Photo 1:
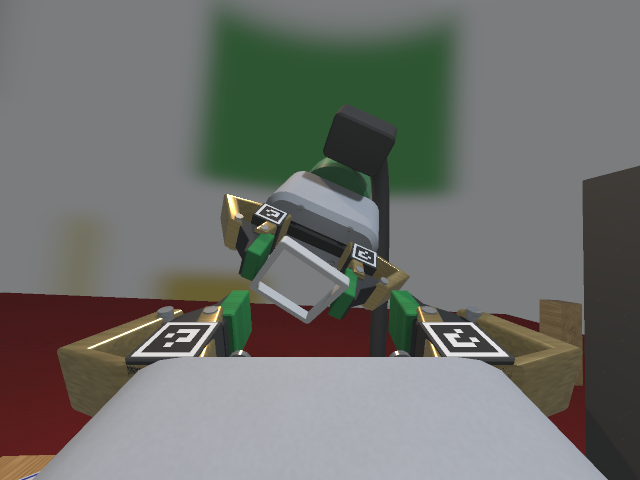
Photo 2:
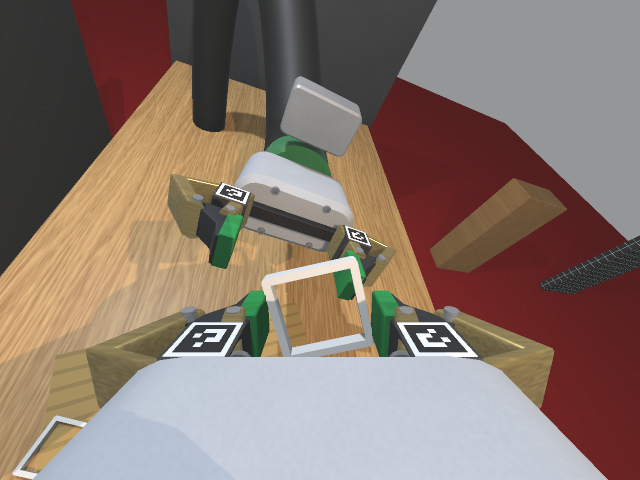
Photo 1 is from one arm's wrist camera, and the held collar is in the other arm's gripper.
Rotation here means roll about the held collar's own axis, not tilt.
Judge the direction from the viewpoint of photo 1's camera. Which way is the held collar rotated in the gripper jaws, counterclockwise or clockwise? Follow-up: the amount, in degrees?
Clockwise, 13 degrees

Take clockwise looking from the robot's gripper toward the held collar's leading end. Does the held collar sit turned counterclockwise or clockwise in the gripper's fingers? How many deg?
Counterclockwise, 13 degrees
